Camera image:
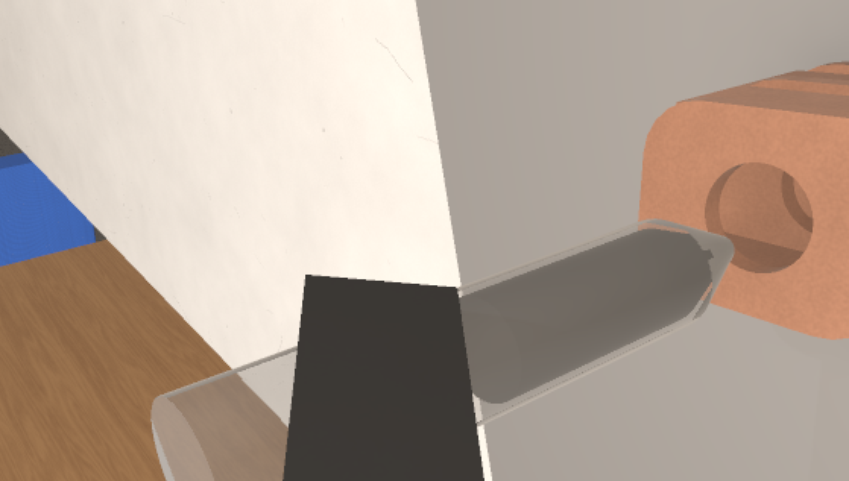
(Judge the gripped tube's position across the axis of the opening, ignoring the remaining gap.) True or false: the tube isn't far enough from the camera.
False
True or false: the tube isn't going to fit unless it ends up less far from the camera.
True
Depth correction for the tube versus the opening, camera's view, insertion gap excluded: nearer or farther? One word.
nearer
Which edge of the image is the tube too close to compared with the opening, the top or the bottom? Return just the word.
bottom
